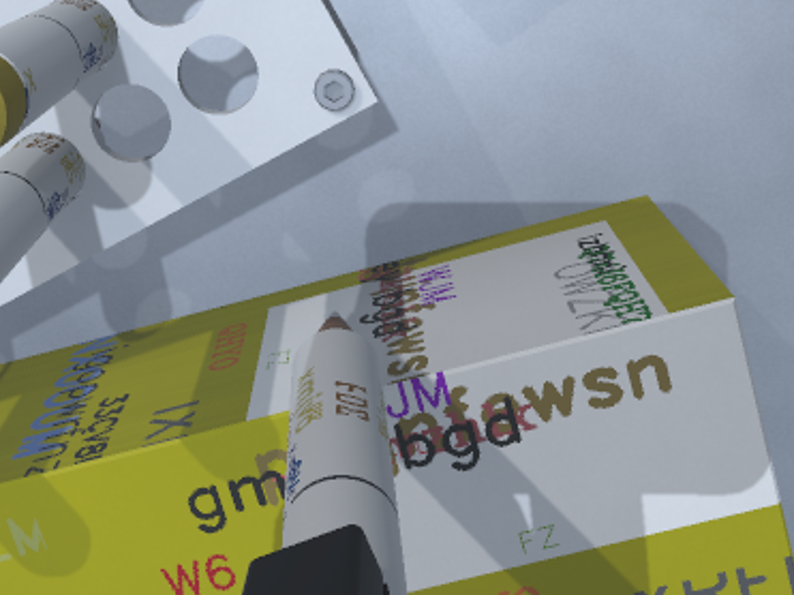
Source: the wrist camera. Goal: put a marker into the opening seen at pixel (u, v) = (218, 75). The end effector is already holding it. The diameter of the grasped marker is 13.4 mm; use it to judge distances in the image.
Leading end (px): (334, 315)
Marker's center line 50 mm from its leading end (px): (339, 464)
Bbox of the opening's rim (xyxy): [177, 35, 258, 114]
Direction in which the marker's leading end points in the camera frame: [-0.01, -0.21, 0.98]
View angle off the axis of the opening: 13 deg
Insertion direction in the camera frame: [0.02, -0.21, 0.98]

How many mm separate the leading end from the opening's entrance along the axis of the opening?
Hard to tell from nearly end-on: about 0 to 14 mm. A side view would help.
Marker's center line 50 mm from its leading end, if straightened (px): (325, 465)
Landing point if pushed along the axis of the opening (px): (335, 295)

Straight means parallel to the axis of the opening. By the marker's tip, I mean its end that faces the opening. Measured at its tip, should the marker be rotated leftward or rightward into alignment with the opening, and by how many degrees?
Rightward, 2°

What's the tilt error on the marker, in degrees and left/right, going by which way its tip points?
2° left

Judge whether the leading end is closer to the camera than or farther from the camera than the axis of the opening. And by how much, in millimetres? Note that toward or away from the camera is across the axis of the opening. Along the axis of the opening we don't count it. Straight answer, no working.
Farther, 33.5 mm

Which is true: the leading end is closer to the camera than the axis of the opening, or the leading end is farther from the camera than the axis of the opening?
Farther

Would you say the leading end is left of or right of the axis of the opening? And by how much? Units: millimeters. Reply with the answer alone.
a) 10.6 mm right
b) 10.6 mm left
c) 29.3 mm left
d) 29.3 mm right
d

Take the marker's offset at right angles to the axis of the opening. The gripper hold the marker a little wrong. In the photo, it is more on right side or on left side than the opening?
Right side
